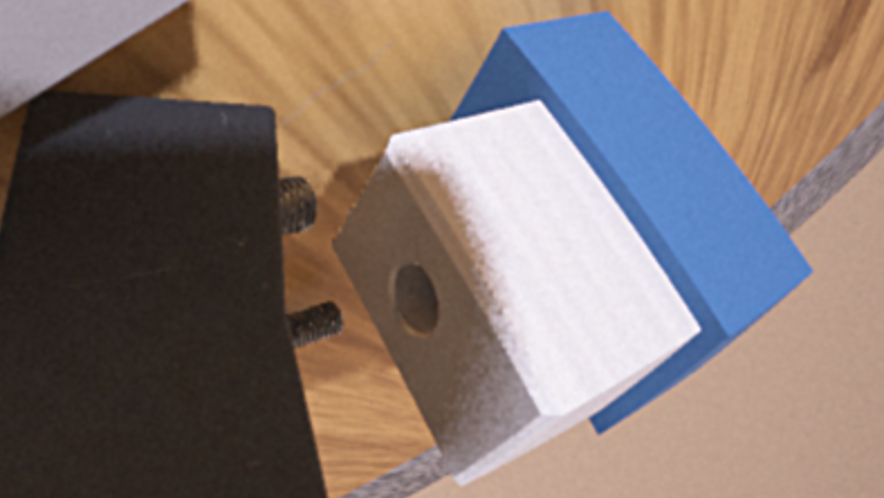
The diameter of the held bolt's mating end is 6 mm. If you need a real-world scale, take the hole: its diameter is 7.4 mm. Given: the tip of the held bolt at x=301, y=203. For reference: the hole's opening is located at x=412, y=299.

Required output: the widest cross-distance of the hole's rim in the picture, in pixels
72 px
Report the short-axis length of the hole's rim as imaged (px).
42 px
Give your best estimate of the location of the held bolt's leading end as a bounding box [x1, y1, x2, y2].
[285, 176, 318, 231]
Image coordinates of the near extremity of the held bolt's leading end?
x=317, y=197
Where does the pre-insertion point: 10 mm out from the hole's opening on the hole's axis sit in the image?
x=330, y=327
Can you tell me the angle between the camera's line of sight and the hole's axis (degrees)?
55°
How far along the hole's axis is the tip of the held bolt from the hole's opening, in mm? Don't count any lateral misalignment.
6.7 mm
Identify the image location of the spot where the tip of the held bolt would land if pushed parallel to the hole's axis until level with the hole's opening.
x=354, y=190
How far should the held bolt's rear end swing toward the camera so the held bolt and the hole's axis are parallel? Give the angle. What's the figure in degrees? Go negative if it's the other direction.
-7
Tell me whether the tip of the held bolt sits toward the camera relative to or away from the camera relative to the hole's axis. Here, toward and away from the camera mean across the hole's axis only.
away
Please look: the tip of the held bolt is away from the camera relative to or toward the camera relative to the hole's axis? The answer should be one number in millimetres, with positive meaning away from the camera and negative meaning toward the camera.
+5.2
